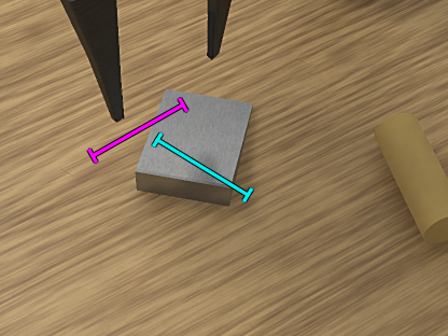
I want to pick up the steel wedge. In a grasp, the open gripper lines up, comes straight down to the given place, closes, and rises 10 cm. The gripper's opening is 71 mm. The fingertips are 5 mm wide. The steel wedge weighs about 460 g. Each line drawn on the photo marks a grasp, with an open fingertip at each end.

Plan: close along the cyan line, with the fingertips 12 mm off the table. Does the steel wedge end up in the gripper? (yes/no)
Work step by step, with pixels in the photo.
Open fingertips: (157, 139) and (247, 195)
Way in: a finger hits the steel wedge at (154, 140).
Answer: no
